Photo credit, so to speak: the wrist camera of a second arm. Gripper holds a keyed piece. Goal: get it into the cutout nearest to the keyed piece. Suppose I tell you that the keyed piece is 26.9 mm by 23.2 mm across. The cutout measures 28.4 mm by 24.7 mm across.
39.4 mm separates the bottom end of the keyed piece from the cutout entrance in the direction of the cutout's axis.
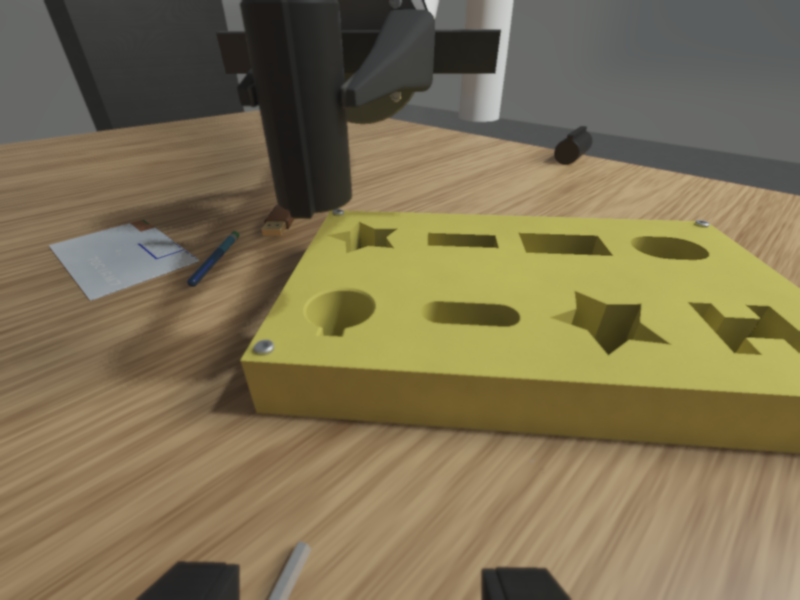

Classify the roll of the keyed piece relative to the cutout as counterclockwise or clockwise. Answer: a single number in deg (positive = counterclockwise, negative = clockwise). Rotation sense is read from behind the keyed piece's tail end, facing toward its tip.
0
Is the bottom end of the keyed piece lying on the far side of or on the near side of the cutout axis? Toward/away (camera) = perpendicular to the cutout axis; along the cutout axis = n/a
Far side
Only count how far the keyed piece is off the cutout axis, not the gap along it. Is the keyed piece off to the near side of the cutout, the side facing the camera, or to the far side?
far
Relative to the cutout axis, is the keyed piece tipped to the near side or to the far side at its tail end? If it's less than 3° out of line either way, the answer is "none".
none
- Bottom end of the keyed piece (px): x=315, y=199
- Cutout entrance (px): x=339, y=306
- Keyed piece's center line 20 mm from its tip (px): x=306, y=130
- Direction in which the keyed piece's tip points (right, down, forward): [0.01, 0.81, 0.59]
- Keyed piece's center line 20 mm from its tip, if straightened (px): x=306, y=130
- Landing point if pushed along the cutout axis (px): x=328, y=303
